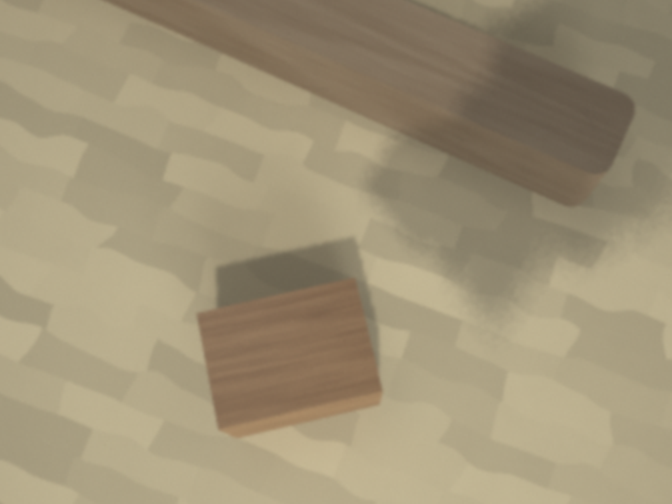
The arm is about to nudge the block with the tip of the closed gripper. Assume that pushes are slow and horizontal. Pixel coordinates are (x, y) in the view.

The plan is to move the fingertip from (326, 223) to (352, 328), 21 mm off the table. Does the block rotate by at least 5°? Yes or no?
Yes
